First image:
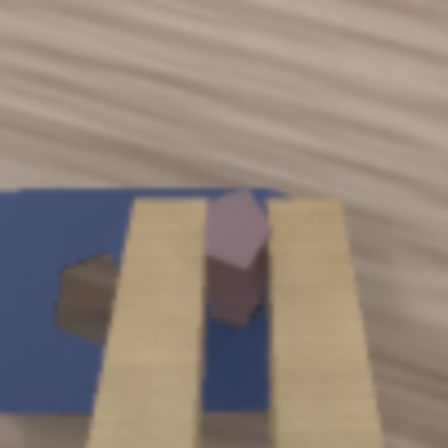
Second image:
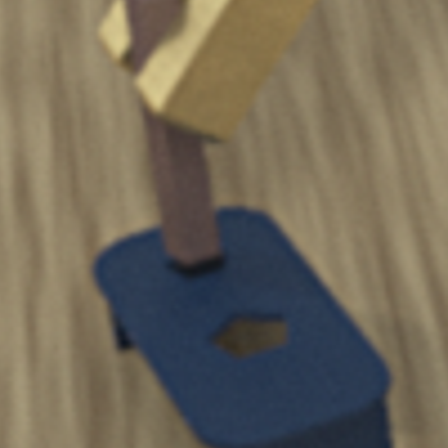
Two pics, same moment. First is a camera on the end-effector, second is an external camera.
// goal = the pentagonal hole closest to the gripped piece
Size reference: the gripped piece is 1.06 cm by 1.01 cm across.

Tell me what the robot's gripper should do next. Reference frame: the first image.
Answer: It's lined up and straight, so push it straight in.
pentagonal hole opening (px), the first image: (234,295)
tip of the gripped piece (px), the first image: (234,292)
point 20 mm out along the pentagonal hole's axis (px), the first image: (234,276)
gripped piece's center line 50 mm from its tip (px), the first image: (235,234)
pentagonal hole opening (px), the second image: (198,261)
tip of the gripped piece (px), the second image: (195,247)
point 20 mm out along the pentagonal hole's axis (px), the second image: (183,169)
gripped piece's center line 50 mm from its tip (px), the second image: (156,10)
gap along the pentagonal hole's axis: 3.2 mm
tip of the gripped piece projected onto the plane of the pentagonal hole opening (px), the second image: (198,261)
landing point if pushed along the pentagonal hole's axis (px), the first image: (234,295)
